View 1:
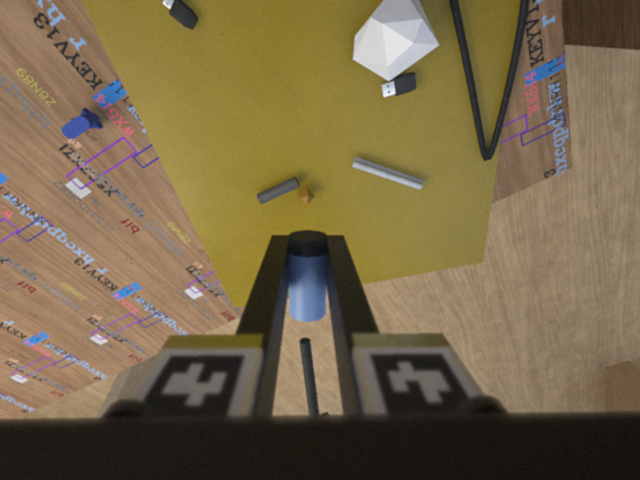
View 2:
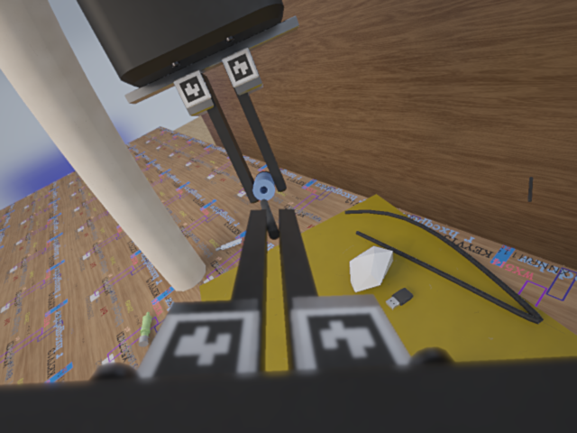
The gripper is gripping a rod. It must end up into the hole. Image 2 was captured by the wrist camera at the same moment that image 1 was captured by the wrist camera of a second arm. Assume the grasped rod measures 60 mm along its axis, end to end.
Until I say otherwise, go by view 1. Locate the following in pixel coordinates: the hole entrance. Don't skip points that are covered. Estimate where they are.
(307, 311)

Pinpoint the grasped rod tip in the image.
(304, 340)

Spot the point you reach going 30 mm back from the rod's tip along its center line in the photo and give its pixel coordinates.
(312, 397)

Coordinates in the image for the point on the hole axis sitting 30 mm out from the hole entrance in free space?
(307, 373)

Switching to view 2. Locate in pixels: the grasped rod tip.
(263, 202)

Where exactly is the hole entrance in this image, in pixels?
(263, 190)

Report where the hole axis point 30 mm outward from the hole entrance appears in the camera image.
(262, 203)

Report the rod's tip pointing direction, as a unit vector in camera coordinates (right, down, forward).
[-0.14, -0.27, 0.95]

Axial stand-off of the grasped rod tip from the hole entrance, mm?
16 mm

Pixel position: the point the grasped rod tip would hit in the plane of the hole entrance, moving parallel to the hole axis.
(264, 195)

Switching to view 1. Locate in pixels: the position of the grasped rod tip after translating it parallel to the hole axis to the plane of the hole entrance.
(304, 307)

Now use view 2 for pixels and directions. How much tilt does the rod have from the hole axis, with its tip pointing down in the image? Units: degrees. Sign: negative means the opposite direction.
3

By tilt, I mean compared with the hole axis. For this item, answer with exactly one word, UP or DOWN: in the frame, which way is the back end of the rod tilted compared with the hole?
UP

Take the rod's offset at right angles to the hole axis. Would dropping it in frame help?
No

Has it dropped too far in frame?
Yes

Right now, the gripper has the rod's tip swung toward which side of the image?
Left

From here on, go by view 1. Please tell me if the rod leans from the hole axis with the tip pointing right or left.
Left
